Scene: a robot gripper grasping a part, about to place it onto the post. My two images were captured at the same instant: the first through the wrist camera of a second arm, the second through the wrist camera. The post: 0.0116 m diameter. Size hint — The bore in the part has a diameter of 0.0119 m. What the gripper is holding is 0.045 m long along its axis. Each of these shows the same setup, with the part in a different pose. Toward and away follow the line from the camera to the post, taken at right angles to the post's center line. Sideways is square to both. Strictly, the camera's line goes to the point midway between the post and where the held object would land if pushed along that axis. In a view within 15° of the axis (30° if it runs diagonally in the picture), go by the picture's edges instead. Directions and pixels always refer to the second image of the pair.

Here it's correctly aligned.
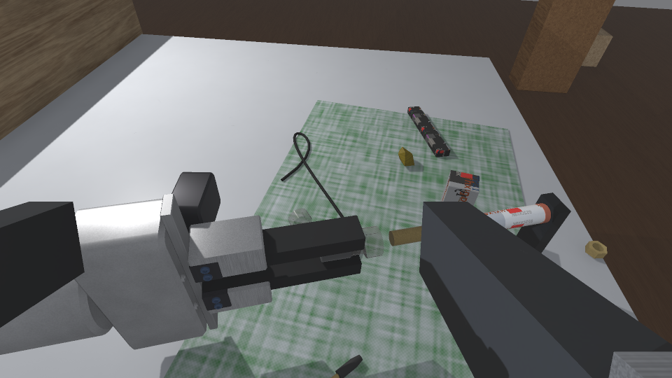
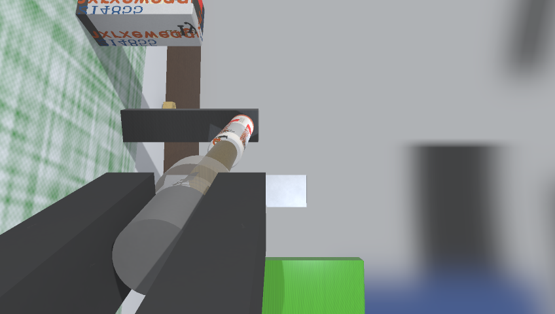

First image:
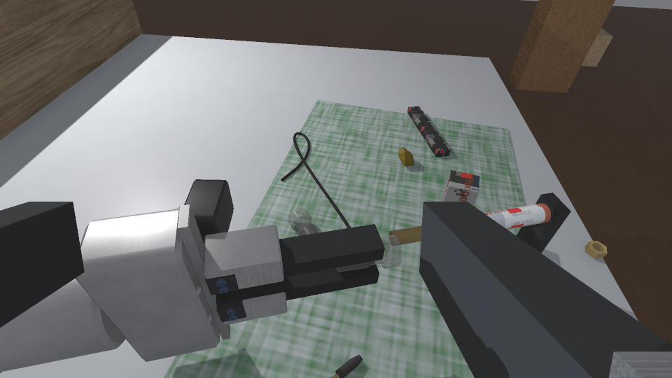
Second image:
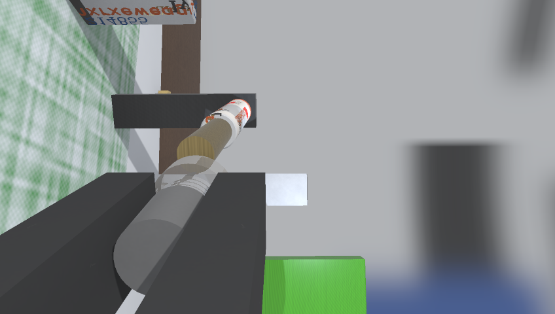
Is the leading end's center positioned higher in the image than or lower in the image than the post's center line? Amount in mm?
11.2 mm lower

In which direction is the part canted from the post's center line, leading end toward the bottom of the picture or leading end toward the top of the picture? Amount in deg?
0 degrees

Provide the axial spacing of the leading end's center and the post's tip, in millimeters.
0.4

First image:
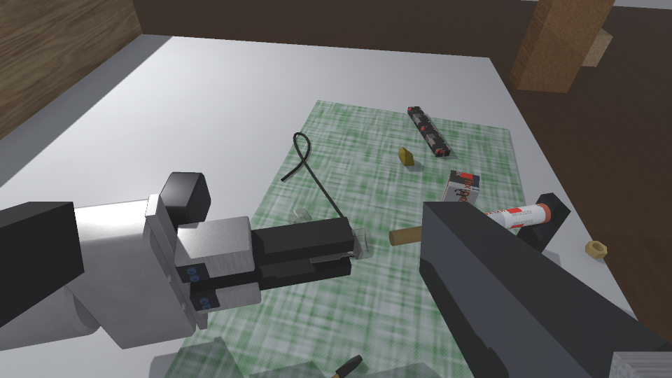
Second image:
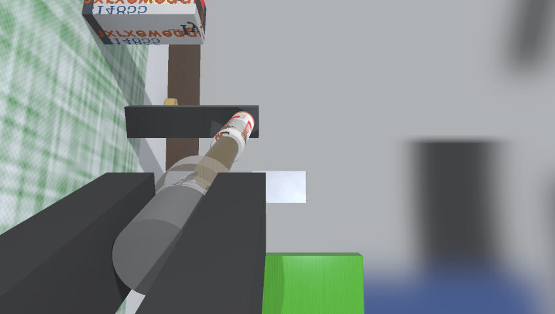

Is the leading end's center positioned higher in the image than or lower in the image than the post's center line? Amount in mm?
0.0 mm

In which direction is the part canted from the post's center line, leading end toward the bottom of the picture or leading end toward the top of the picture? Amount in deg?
1 degree down

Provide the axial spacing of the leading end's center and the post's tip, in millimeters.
17.9

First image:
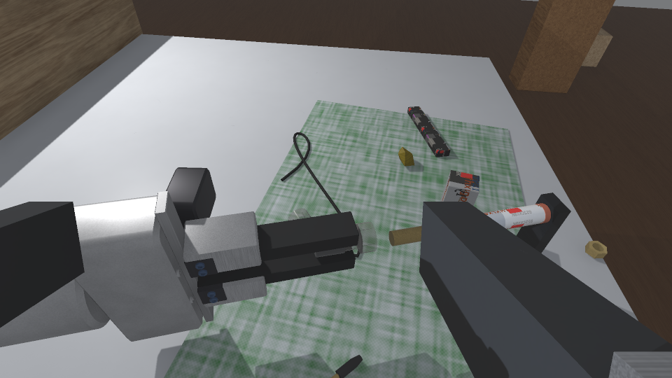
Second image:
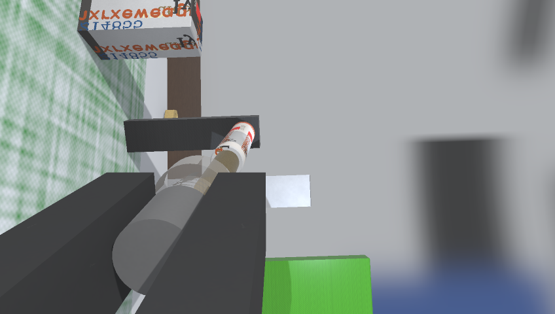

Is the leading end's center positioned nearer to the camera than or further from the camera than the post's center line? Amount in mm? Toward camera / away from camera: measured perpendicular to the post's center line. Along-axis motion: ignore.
4.2 mm nearer

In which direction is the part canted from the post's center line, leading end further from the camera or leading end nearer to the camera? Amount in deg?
0 degrees

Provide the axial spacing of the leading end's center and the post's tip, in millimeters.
13.4
